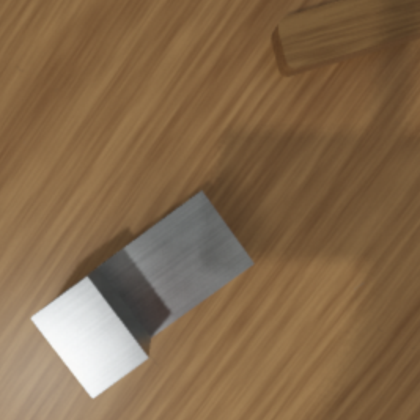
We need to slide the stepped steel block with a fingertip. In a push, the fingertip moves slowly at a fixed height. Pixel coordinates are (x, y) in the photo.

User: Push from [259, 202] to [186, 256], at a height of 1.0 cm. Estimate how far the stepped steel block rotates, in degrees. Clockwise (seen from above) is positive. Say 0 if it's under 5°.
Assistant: 0
